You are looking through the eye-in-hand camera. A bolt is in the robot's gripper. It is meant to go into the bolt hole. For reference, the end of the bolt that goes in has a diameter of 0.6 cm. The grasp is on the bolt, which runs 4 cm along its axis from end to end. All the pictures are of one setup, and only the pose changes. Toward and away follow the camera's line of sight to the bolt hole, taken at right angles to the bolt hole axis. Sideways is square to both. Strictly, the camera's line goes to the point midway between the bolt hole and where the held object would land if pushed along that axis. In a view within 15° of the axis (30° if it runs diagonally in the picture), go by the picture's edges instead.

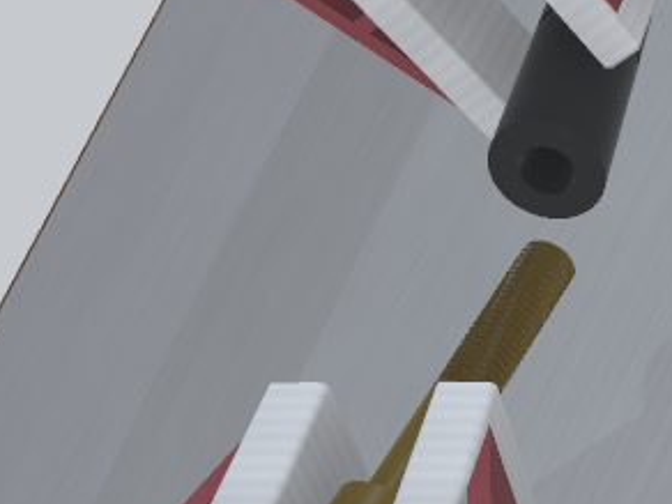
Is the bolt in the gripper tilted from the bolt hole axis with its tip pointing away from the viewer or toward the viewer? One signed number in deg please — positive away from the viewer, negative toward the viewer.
-10
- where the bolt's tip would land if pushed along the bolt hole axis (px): (575, 177)

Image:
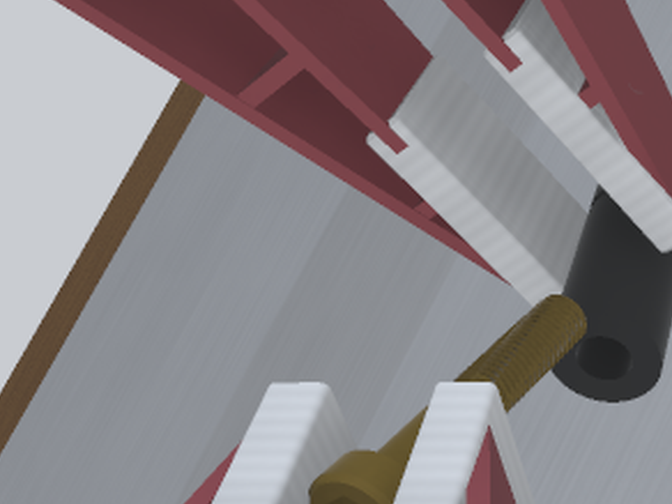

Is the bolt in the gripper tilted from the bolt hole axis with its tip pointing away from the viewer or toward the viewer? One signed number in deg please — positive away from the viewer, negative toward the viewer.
4

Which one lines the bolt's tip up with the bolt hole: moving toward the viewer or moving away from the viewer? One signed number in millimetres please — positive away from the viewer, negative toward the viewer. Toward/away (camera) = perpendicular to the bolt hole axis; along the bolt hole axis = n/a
5
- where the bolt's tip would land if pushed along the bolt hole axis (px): (564, 312)

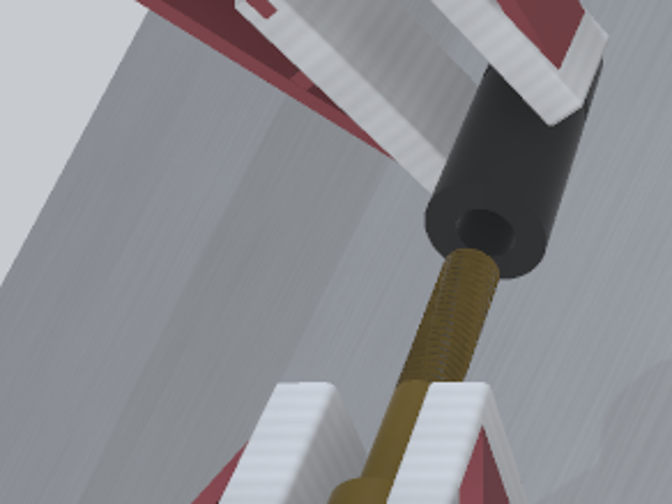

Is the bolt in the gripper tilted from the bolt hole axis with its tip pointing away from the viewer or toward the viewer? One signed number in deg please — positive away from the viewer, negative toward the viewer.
0

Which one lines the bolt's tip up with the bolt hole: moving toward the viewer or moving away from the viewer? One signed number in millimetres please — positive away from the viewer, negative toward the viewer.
0
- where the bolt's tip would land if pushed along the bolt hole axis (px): (485, 232)

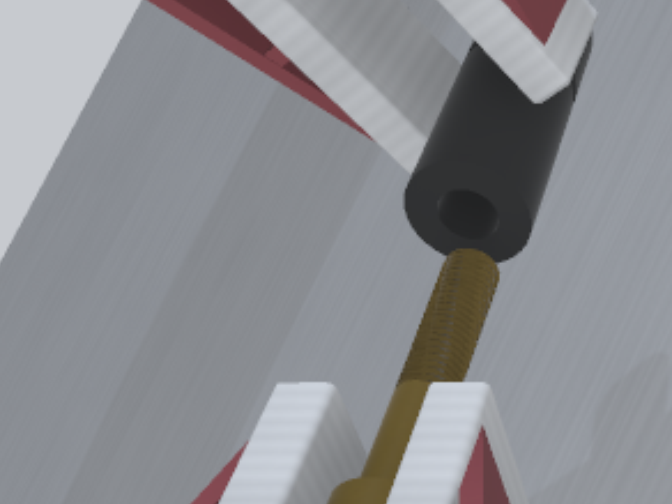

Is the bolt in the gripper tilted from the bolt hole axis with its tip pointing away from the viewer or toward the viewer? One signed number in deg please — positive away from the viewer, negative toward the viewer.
0

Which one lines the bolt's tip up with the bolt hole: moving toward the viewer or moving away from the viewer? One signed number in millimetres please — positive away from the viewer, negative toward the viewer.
-5
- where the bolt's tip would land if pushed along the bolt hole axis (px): (478, 253)

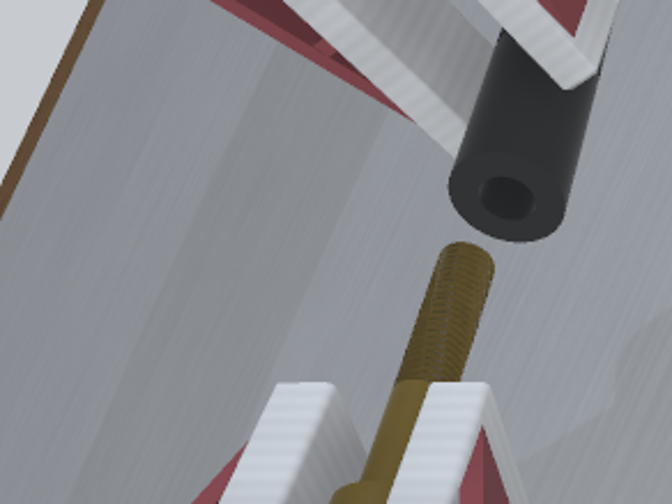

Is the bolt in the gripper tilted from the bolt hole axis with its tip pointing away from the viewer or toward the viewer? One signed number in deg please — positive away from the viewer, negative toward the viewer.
2

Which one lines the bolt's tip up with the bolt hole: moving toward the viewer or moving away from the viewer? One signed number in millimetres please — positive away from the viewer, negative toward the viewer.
2
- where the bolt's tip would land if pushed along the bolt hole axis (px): (494, 178)

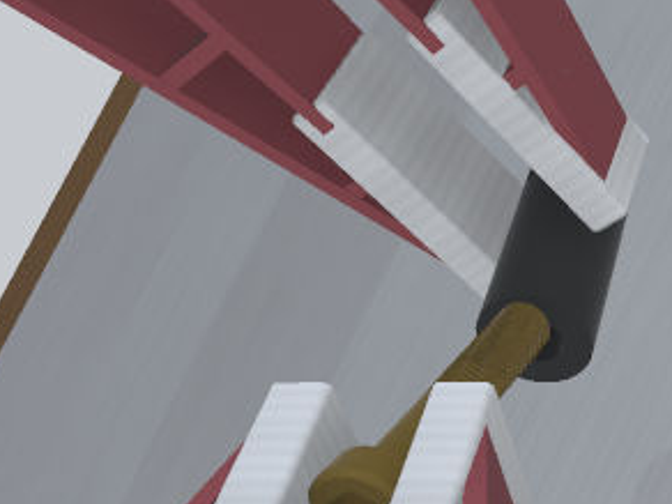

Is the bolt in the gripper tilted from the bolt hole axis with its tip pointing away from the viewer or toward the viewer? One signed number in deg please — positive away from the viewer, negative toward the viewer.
12

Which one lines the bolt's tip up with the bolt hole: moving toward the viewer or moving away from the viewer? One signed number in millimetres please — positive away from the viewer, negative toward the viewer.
4
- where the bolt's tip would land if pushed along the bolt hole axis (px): (529, 310)

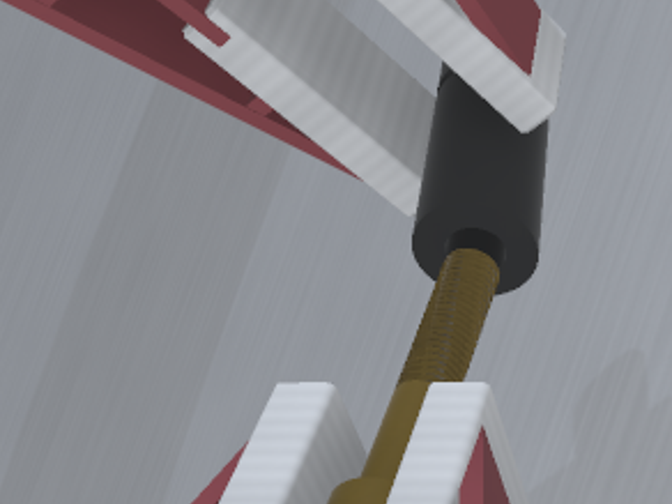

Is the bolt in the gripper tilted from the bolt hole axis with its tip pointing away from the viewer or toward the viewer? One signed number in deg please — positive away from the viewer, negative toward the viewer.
1

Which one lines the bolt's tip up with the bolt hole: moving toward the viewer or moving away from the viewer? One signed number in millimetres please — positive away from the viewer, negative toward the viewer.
0
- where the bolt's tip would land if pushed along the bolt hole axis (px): (474, 250)

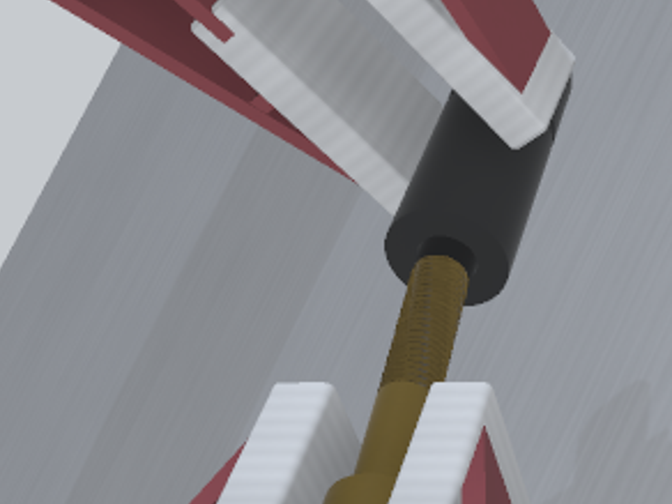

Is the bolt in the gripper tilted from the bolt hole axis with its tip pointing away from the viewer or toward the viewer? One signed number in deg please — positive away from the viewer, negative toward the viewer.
4

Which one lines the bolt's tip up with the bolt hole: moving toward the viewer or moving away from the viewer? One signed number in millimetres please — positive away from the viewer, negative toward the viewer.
0
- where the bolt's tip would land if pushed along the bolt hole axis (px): (446, 260)
